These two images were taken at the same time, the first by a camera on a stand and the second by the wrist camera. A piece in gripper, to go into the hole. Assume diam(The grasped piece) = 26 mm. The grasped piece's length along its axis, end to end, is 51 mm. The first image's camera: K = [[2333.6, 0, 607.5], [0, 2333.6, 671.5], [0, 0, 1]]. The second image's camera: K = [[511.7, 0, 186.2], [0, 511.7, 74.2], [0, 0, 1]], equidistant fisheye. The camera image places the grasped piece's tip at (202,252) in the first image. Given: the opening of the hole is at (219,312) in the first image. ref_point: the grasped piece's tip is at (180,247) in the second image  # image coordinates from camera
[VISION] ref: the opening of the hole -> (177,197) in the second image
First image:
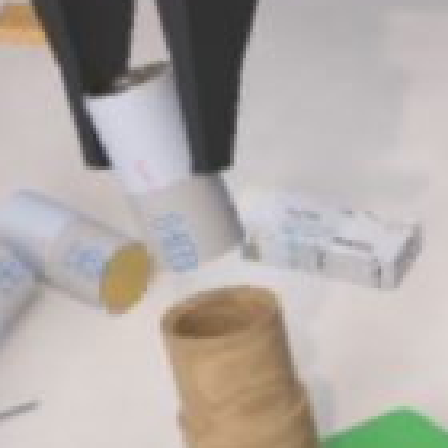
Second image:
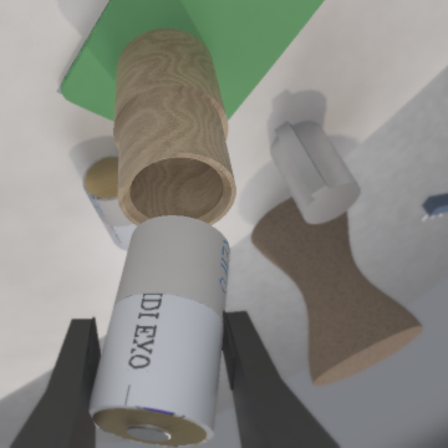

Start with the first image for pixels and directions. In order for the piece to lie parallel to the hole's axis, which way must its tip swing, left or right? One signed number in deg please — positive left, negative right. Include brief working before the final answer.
Tip at (202,252)
50 mm back along its center line: (128,79)
If it were straight, that would be at (159,76)
The difference has a component of 30.3 px left
At about 3.83 px/mm, that's 30.3 / 3.83 = 7.9 mm
Its back end leans asin(7.9 / 50) = 9° that way, so its tip points right
So: 9
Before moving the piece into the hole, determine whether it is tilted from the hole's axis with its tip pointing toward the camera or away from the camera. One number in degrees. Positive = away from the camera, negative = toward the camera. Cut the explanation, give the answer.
-7
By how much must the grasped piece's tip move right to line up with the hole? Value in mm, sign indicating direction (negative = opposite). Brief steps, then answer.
Tip at (202,252), hole at (219,312)
Gap along the axis ≈ 18.3 mm
Pushed straight in, it lands at (218,312)
Its miss has a component of 1.5 px left
Scale that way ≈ 3.62 px/mm
Offset = 1.5 / 3.62 = 0.4 mm
So: 0.4
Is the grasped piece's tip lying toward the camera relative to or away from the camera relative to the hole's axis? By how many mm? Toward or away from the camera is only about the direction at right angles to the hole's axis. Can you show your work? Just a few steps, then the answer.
The first image: tip at (202,252), hole at (219,312)
The second image: tip at (180,247), hole at (177,197)
Let g be the gap along the axis, d the offset away from the first image's camera, and s the offset to the right in the first image
s ≈ -0.4 mm
In the first image it looks 16.9 mm out along the axis: 0.92 g + 0.4 d = 16.9
In the second image it looks 13.2 mm out along the axis: 0.72 g - 0.57 d - 0.38 s = 13.2
Solving: g = 18.3 mm, d = 0.2 mm
So: Away, 0.2 mm
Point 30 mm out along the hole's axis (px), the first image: (194,212)
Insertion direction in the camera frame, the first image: [0.13, 0.82, 0.56]
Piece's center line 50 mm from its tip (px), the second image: (149,429)
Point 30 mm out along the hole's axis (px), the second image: (186,283)
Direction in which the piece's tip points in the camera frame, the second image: [0.12, -0.53, 0.84]
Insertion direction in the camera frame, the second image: [-0.08, -0.54, 0.84]
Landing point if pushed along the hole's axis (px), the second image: (175,197)
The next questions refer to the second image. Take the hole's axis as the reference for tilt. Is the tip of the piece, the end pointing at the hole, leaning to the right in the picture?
Yes
